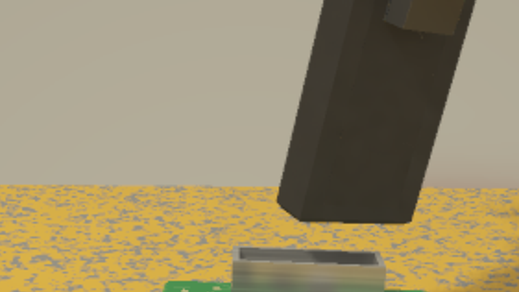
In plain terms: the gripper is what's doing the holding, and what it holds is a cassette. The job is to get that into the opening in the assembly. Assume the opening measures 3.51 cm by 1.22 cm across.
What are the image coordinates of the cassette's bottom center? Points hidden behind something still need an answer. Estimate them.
(343, 216)

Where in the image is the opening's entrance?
(307, 256)

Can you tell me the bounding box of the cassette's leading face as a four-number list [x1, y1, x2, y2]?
[282, 208, 402, 224]

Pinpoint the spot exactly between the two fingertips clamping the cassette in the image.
(394, 17)

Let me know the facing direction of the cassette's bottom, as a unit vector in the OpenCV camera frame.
[-0.21, 0.88, 0.43]

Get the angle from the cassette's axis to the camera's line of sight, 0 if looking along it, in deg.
73 deg

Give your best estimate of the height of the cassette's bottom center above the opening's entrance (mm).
10.6 mm

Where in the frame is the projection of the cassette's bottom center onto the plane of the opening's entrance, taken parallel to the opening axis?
(340, 257)

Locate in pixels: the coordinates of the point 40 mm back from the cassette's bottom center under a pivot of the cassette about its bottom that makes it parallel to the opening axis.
(355, 51)

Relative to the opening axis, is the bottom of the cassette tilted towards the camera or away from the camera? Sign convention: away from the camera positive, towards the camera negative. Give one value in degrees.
4

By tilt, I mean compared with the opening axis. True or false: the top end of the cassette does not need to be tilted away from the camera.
False

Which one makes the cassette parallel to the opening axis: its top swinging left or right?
left

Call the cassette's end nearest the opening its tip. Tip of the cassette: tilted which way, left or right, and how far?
10° to the left

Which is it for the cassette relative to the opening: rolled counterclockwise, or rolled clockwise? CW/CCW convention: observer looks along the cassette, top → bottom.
counterclockwise
